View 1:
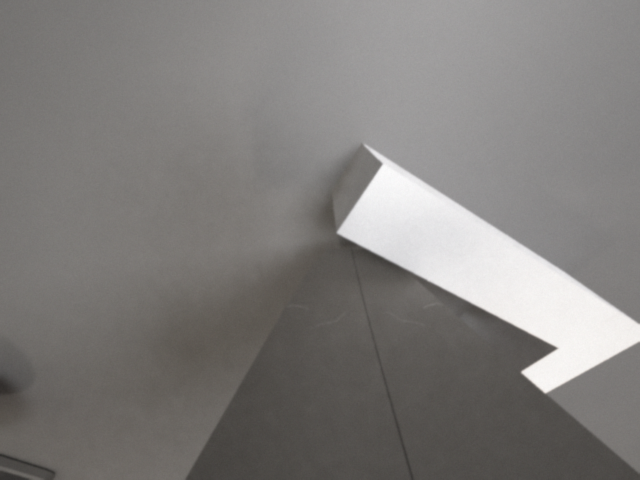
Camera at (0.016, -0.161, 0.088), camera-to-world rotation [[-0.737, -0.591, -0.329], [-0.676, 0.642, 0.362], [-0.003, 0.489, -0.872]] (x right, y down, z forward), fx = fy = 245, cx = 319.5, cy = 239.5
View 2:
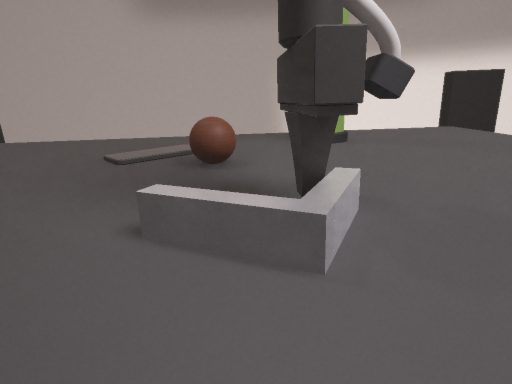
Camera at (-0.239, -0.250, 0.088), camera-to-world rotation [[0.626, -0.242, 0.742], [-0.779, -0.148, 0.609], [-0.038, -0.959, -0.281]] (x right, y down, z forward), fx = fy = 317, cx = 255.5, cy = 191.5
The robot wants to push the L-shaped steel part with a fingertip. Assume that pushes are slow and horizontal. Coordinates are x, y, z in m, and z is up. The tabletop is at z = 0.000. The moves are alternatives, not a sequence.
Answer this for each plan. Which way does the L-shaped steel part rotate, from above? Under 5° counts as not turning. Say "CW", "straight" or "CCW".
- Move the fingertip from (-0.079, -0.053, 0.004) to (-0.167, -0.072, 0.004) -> CCW
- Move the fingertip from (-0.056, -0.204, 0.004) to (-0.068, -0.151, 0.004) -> CCW
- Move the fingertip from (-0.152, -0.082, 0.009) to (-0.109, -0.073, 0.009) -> CW
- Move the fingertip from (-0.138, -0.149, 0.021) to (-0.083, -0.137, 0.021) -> straight
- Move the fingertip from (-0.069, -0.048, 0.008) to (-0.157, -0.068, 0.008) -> CCW
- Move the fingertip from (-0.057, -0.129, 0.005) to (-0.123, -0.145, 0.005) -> straight
